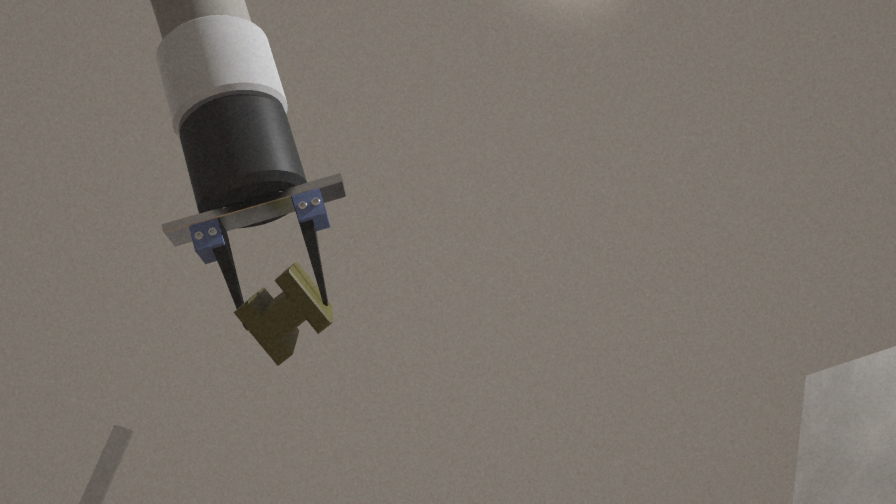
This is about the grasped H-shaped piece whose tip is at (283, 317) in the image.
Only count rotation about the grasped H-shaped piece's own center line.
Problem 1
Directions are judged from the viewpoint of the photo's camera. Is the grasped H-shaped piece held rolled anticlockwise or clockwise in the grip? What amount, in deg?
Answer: Anticlockwise, 21°
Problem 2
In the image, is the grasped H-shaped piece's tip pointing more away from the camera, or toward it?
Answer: Toward
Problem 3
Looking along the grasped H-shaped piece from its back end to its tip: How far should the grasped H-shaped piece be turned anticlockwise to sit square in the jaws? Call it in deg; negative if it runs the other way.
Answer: 21
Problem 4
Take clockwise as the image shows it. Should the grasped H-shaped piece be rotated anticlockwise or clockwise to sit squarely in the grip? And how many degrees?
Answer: Clockwise, 21°
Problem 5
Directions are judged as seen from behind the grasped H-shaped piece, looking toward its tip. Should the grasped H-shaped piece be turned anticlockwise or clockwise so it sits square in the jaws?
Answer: Anticlockwise
